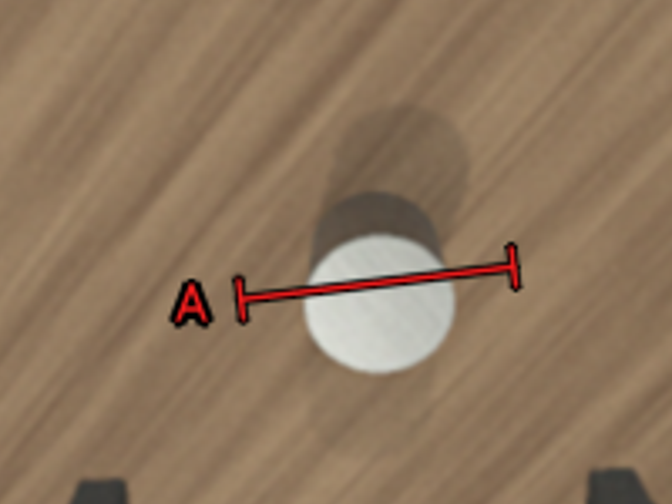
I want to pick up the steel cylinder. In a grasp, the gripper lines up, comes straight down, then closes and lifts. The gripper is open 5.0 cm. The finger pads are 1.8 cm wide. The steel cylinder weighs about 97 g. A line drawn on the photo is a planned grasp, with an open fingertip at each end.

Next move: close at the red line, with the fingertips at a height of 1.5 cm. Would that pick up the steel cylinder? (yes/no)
yes
